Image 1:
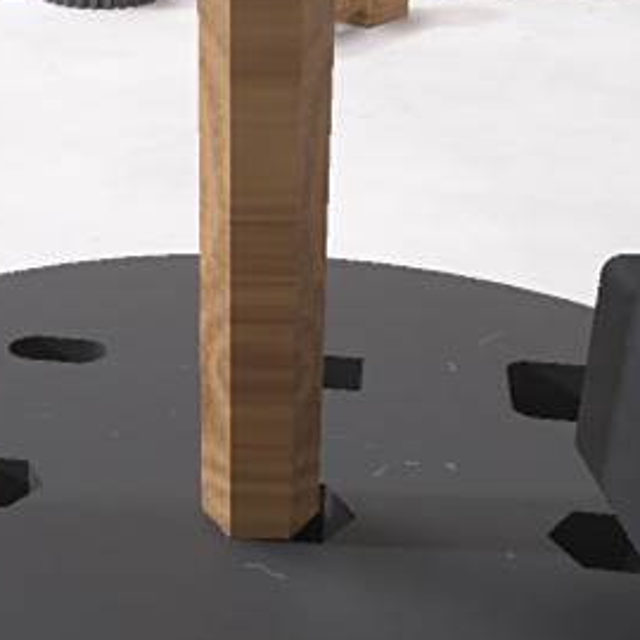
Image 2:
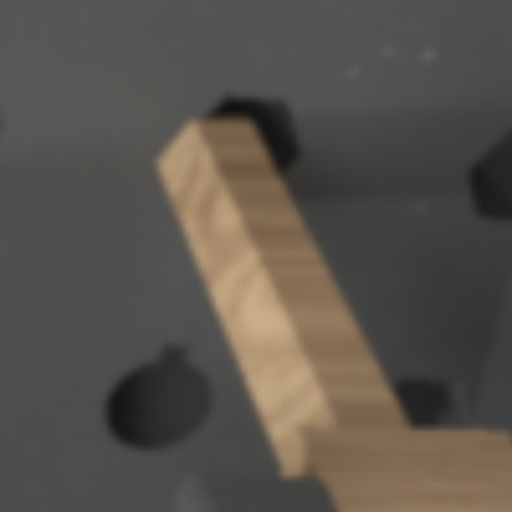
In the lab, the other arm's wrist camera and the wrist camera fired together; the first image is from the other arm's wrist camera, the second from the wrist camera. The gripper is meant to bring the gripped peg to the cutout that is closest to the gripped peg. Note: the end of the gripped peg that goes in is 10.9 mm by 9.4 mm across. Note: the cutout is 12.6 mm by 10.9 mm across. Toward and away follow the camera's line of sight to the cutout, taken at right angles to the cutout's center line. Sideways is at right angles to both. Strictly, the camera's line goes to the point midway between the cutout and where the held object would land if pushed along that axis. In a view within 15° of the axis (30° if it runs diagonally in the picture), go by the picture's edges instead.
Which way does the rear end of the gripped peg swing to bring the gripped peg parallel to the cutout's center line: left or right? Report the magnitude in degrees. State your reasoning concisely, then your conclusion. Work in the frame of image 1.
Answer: Tip at [259, 511]
30 mm back along its center line: [263, 215]
If it were straight, that would be at [276, 211]
The difference has a component of 12.9 px left
At about 11.82 px/mm, that's 12.9 / 11.82 = 1.1 mm
Its rear end leans asin(1.1 / 30) = 2° that way, so its tip points right
=> Right, 2 degrees
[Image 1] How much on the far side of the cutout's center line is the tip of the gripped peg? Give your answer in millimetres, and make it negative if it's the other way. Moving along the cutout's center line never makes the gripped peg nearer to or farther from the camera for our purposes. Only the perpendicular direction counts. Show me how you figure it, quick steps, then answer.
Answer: Image 1: tip at [259, 511], cutout at [290, 510]
Image 2: tip at [210, 162], cutout at [240, 150]
Let g be the gap along the axis, d the offset away from image 1's camera, and s the offset to the right in image 1
s ≈ -2.8 mm
In image 1 it looks -0.3 mm out along the axis: 0.85 g + 0.52 d + 0.01 s = -0.3
In image 2 it looks -0.6 mm out along the axis: 0.52 g - 0.64 d + 0.57 s = -0.6
Solving: g = 0.4 mm, d = -1.2 mm
=> -1.2
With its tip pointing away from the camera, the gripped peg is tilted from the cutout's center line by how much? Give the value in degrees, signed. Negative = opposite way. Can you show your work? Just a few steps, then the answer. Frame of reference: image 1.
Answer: If it were straight, the gripped peg would be seen about 58° from end-on
It's seen about 56° from end-on
Its rear end leans 58 - 56 = 2° towards the camera, so its tip points away from the camera
=> 2
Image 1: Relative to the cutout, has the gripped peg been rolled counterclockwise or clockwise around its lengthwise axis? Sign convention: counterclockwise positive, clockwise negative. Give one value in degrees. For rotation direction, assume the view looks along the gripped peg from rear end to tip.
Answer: 5
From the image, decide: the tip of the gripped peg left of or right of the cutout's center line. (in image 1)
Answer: Left
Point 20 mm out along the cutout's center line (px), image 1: [303, 318]
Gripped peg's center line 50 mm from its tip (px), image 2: [353, 469]
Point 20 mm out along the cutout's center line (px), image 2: [302, 246]
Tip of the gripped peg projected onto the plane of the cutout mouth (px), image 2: [209, 160]
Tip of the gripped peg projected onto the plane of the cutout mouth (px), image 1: [259, 515]
